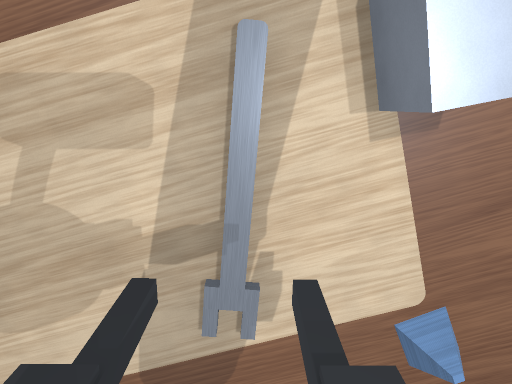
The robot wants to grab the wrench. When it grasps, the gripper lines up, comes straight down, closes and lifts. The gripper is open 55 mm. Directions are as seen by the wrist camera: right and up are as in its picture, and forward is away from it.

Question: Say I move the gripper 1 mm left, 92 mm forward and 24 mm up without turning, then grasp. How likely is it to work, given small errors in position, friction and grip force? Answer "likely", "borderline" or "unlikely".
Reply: borderline

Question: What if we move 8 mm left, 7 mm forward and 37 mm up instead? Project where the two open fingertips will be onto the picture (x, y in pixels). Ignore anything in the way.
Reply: [144, 198] and [272, 199]

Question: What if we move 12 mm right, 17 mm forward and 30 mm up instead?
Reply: [194, 212] and [312, 214]

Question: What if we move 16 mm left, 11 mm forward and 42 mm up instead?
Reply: [128, 187] and [253, 189]
